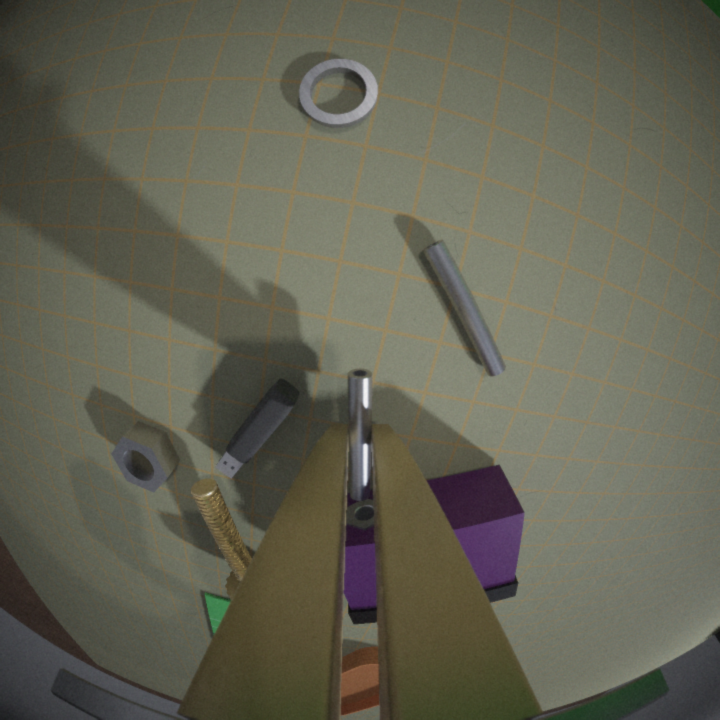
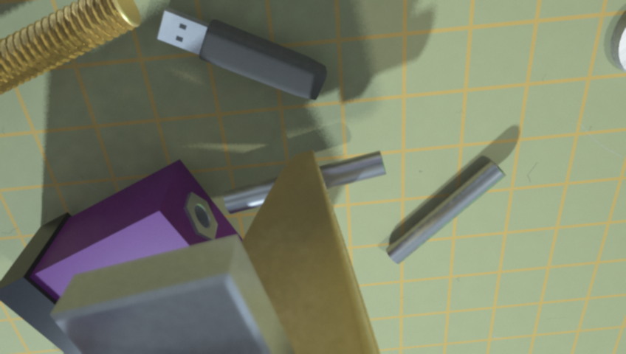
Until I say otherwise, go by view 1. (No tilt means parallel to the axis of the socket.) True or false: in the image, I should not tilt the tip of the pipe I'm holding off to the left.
True
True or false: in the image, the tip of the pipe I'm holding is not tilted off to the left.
False
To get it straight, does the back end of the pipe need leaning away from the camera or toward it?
Away from the camera
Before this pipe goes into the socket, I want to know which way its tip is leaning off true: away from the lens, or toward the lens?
Away from the lens
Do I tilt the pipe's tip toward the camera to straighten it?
Yes.
